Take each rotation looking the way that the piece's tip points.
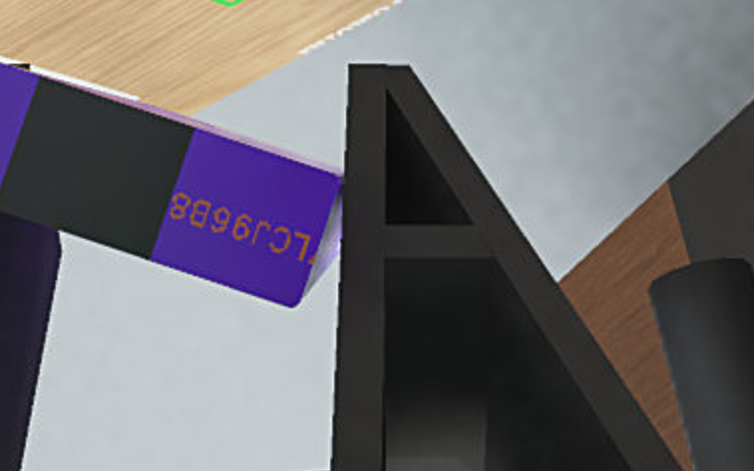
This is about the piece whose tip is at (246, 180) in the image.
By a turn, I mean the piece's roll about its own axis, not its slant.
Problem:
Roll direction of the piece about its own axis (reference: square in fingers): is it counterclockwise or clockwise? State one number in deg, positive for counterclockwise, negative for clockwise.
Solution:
-18
